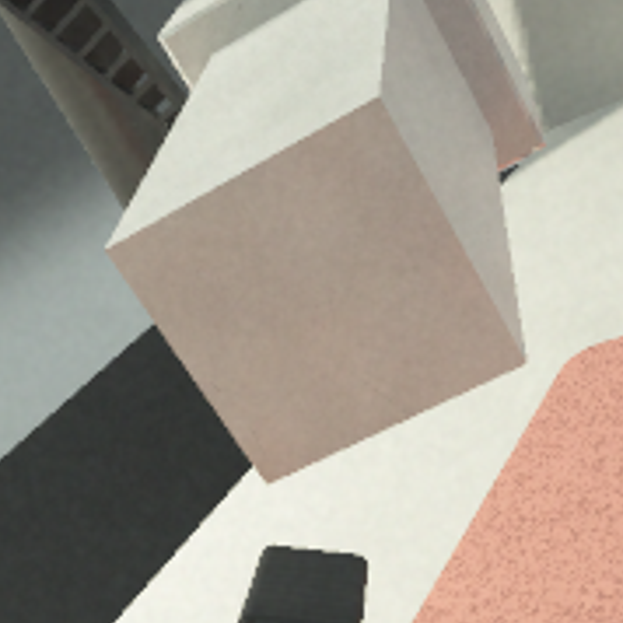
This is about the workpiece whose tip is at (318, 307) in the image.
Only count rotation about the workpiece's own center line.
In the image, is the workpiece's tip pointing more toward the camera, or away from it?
Toward

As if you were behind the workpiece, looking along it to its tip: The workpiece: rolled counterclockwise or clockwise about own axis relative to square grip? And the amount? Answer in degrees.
Counterclockwise, 14°
